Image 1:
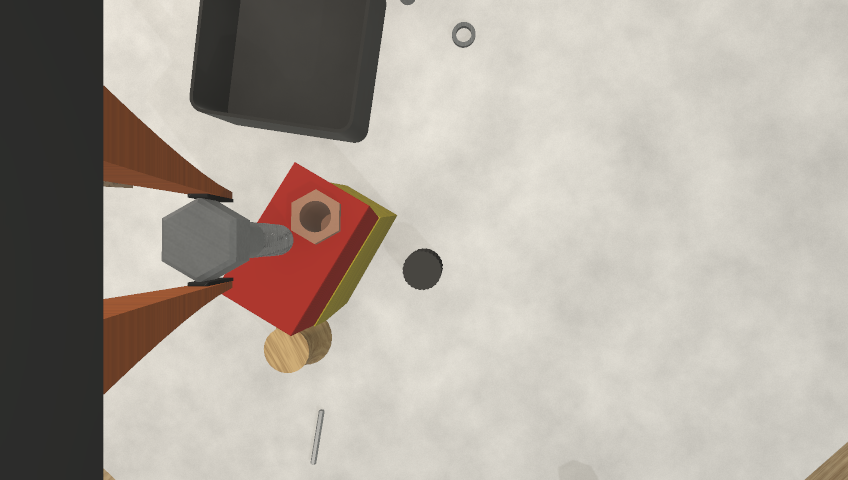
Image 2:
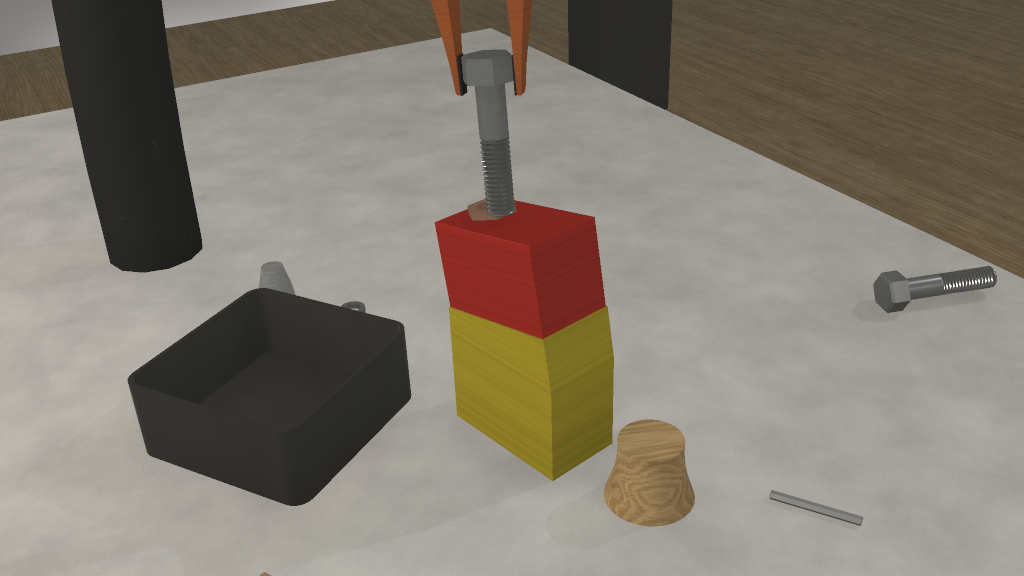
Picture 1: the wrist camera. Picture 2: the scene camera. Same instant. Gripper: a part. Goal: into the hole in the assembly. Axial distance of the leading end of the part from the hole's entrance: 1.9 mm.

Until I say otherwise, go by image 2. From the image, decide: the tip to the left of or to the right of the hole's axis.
right

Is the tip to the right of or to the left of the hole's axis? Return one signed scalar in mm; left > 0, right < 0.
-5

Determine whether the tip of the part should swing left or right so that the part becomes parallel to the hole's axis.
right

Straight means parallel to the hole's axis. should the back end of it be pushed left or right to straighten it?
left

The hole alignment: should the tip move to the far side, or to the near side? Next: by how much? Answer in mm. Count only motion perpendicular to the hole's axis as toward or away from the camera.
far side, 21 mm

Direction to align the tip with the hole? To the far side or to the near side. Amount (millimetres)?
far side, 21 mm

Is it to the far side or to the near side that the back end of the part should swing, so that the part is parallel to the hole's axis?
far side
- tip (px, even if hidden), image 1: [278, 240]
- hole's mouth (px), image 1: [315, 216]
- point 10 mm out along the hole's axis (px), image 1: [310, 214]
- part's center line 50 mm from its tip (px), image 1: [239, 240]
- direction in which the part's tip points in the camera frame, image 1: [0.00, 0.00, 1.00]
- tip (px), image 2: [501, 212]
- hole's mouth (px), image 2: [491, 204]
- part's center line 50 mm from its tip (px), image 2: [493, 121]
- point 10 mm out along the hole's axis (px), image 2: [488, 188]
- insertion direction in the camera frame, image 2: [0.15, 0.91, 0.38]
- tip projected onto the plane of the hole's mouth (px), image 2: [501, 215]
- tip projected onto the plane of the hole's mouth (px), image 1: [280, 240]

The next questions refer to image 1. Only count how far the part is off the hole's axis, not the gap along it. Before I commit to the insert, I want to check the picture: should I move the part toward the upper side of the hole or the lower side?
Move it toward the upper side in the picture.

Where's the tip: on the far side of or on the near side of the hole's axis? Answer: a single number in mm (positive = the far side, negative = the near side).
13

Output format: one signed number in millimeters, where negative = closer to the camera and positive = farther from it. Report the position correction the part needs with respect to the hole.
-13
